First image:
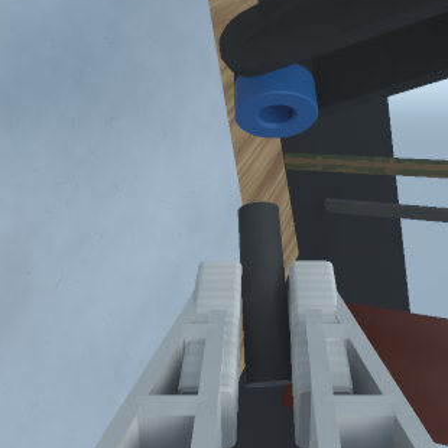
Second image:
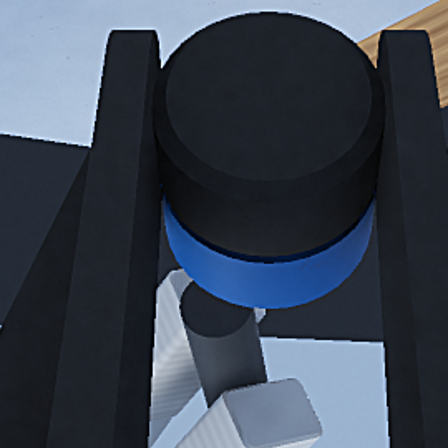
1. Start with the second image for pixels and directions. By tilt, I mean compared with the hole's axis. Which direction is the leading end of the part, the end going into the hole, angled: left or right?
left
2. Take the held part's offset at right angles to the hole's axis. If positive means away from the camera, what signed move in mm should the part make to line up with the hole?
-4.0 mm
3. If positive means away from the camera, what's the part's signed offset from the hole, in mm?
+4.0 mm
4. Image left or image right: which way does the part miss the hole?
Image left
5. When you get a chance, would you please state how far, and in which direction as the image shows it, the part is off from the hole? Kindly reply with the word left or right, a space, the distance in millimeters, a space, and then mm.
left 6.8 mm
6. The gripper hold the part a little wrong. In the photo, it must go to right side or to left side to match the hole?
Right side
